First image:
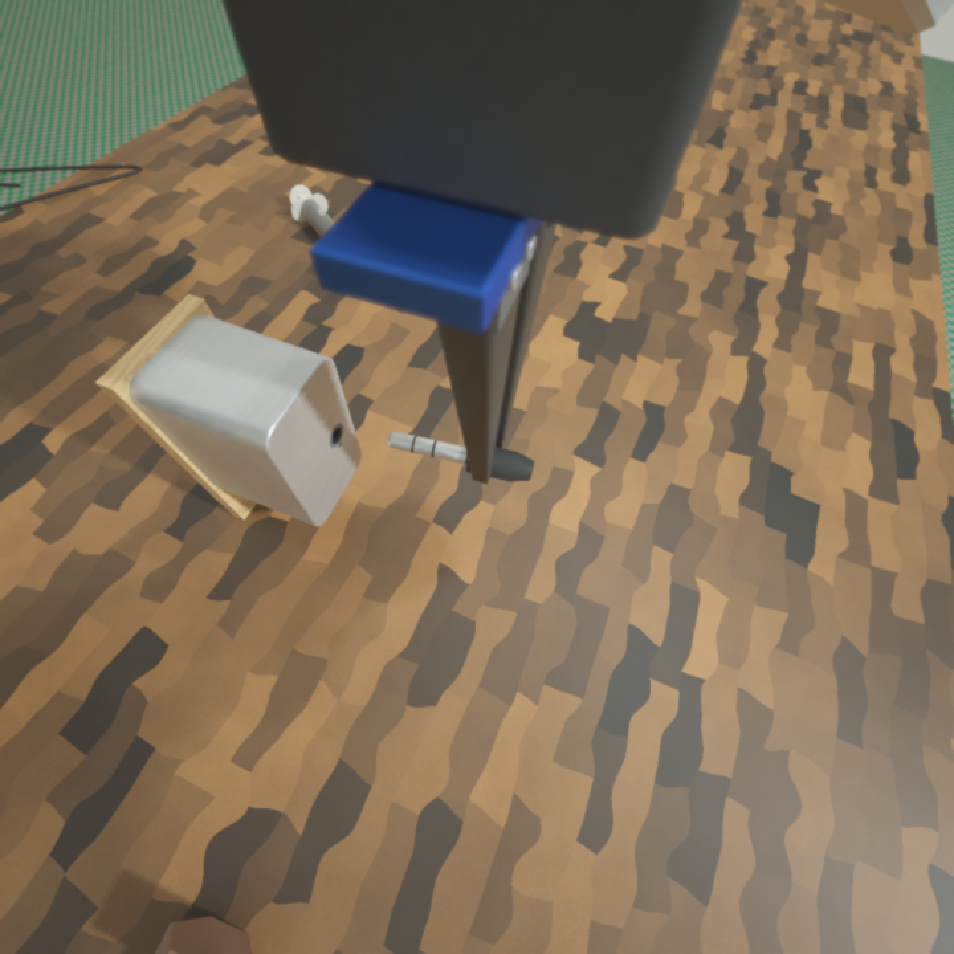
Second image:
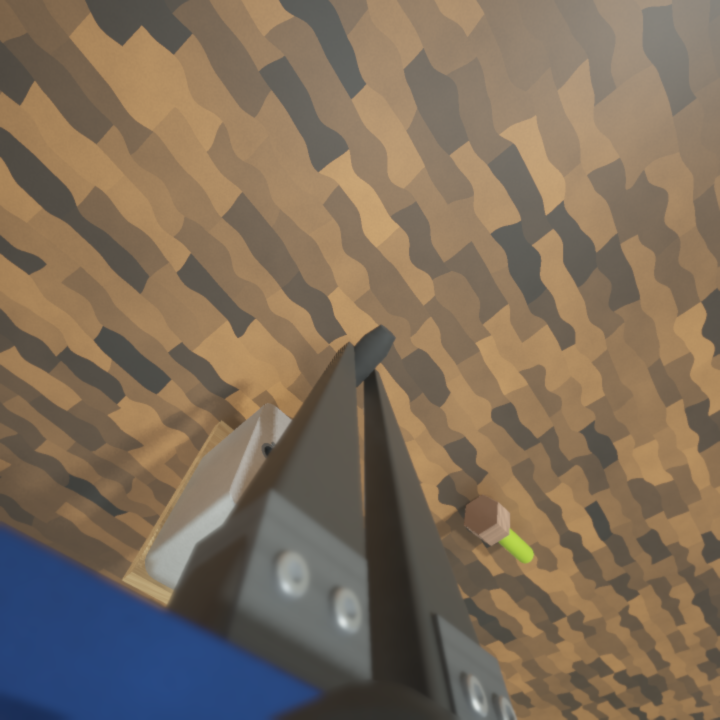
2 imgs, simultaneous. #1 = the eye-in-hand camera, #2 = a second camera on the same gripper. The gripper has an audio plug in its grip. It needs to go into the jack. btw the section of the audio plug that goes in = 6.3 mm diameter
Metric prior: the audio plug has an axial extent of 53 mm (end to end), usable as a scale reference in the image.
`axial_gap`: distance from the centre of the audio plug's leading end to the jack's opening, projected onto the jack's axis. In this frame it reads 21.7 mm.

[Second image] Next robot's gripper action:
Swing the audio plug's back end 8 degrees toward the bottom of the picture and 3 degrees further from the camera, pivoting on its leading end. Shift the audio plug 7.3 mm further from the camera. Then push it straight in.
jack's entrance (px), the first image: (336, 435)
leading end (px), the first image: (389, 438)
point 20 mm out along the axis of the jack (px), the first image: (383, 453)
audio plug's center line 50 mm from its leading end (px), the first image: (523, 468)
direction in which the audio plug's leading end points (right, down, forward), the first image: [-0.97, -0.22, 0.05]
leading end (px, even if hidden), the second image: (299, 429)
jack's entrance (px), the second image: (270, 452)
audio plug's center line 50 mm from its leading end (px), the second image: (382, 337)
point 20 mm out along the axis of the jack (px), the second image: (303, 426)
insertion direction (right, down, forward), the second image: [-0.75, 0.62, 0.23]
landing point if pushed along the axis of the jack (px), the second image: (261, 458)
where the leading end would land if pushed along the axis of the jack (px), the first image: (336, 419)
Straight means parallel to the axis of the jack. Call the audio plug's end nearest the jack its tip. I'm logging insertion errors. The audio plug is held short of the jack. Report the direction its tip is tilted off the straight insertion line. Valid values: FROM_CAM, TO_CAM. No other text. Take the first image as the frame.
TO_CAM
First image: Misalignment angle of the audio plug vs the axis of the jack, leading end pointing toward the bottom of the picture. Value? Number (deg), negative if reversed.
+7
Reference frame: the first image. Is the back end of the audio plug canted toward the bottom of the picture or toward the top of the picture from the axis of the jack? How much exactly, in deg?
up, 7 degrees
